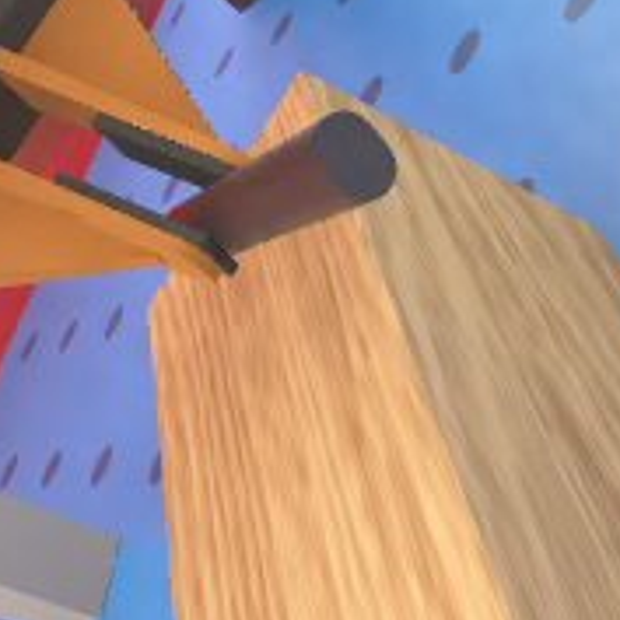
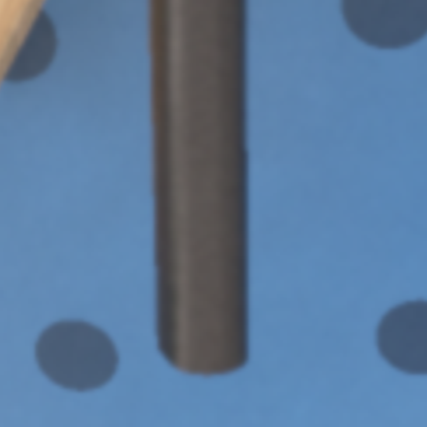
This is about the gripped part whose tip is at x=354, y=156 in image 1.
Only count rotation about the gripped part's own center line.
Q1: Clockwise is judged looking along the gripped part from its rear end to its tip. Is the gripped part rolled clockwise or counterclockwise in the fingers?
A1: Counterclockwise
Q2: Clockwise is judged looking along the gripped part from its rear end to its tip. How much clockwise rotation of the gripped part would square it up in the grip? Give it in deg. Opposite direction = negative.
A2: 19
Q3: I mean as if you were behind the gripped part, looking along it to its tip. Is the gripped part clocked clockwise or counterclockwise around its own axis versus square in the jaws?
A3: Counterclockwise
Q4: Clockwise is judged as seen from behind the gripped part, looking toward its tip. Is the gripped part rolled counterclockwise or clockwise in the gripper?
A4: Counterclockwise
